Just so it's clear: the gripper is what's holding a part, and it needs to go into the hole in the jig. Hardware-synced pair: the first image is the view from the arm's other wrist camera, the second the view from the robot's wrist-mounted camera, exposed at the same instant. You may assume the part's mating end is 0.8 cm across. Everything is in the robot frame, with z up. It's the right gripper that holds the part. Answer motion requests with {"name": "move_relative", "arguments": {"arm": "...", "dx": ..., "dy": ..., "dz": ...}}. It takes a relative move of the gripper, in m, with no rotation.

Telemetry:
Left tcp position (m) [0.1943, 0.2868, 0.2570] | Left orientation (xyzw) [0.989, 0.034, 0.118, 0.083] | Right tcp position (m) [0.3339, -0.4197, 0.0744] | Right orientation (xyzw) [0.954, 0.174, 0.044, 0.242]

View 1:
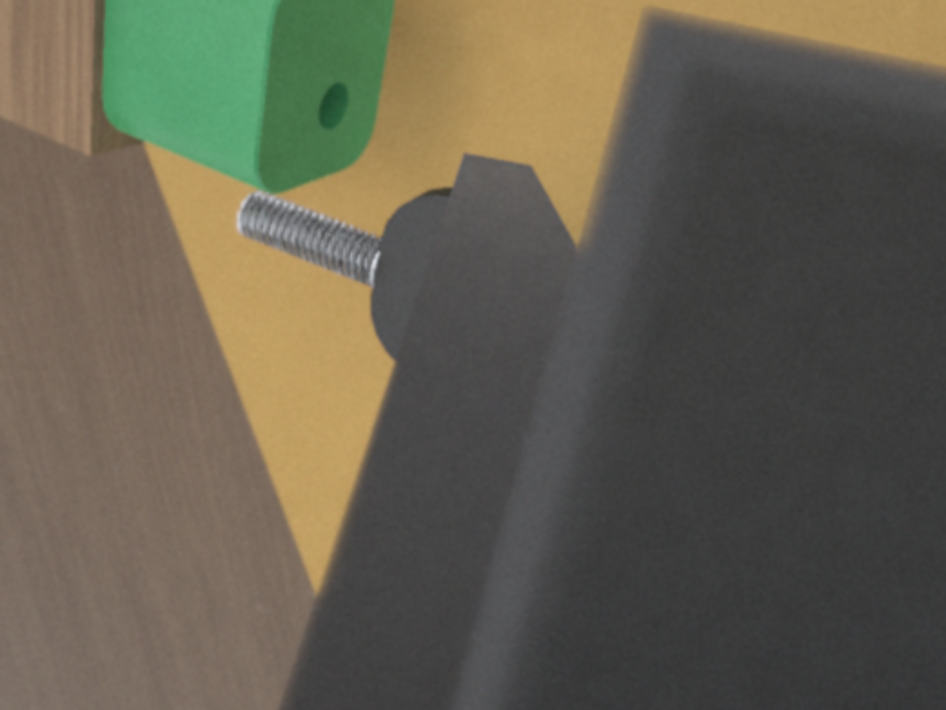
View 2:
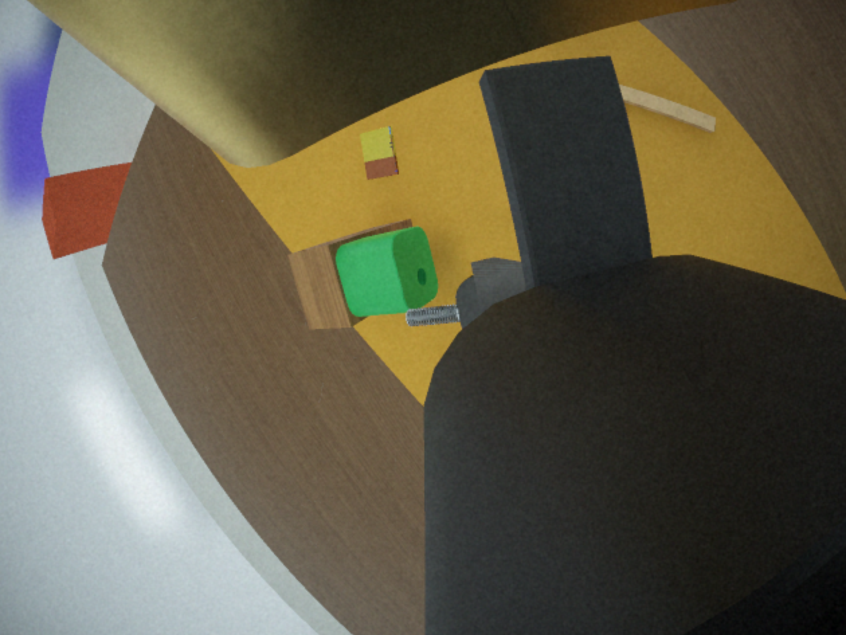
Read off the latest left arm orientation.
[0.989, 0.034, 0.118, 0.083]

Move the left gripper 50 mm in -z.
{"name": "move_relative", "arguments": {"arm": "left", "dx": 0.0000, "dy": 0.0000, "dz": -0.0500}}
